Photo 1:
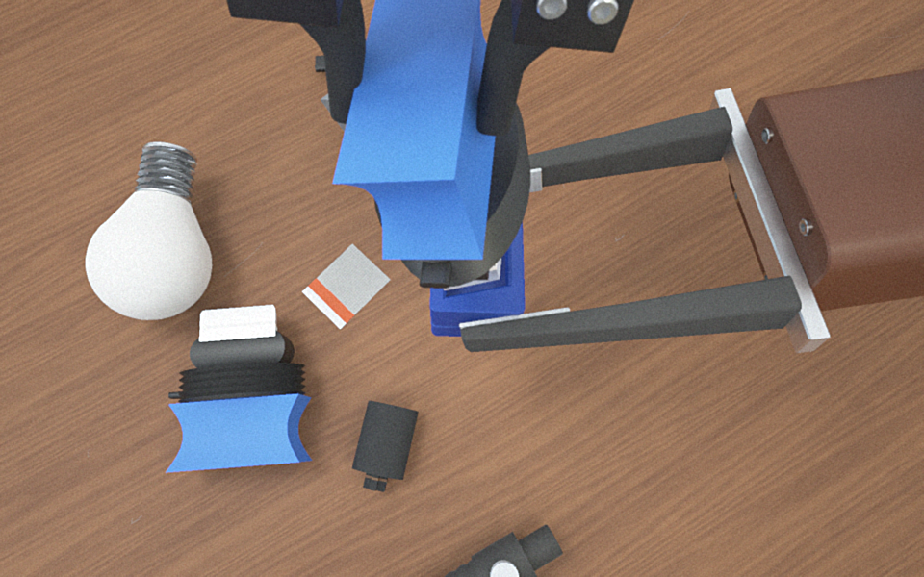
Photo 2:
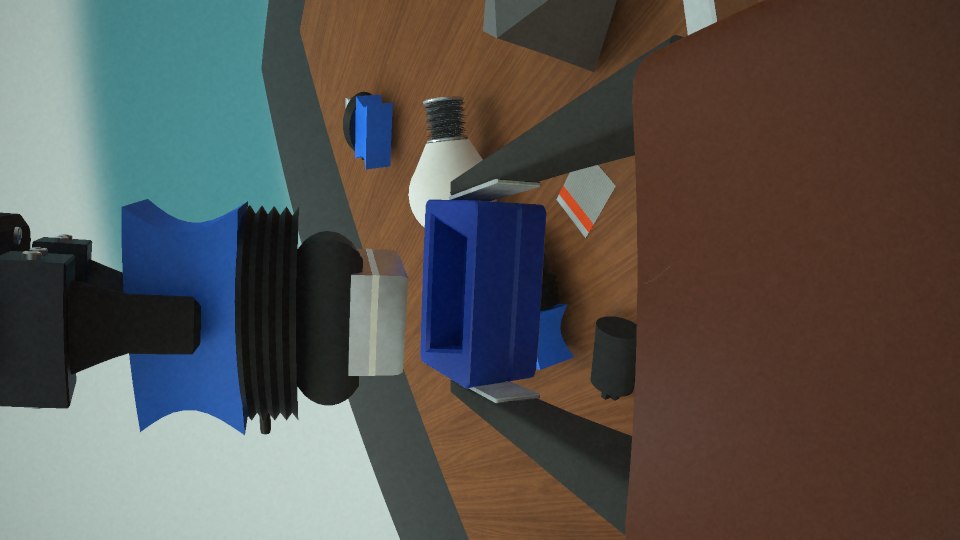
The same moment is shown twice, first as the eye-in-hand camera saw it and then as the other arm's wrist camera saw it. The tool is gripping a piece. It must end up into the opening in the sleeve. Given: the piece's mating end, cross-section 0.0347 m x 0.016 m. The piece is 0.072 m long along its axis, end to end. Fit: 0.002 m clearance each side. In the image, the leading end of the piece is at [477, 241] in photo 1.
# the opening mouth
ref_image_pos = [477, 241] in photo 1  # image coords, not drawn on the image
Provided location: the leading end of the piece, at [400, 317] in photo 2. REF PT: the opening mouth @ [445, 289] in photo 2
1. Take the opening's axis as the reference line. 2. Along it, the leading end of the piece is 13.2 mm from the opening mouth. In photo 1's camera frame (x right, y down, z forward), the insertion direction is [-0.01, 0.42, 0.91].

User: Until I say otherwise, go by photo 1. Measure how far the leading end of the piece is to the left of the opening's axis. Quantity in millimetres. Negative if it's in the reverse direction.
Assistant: 0.1
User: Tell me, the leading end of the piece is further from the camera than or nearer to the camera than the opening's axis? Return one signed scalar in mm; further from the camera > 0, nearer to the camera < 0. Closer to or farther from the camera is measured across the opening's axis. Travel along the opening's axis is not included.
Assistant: -7.5
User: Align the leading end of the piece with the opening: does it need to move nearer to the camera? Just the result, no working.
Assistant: no
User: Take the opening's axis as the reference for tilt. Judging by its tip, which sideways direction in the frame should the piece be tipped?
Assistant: Left
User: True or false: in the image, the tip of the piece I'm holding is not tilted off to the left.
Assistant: True
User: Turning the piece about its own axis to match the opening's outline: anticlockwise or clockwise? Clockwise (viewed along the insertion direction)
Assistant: anticlockwise
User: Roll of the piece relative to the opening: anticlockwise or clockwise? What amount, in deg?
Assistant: clockwise, 5.0 deg
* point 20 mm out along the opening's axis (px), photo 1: [481, 208]
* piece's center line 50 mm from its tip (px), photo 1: [439, 132]
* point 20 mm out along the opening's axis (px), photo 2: [378, 292]
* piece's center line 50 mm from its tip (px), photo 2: [215, 315]
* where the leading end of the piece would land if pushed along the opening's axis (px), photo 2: [442, 315]
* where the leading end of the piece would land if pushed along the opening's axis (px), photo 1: [475, 261]
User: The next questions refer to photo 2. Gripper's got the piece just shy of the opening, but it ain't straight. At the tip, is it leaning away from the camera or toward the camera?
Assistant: Toward
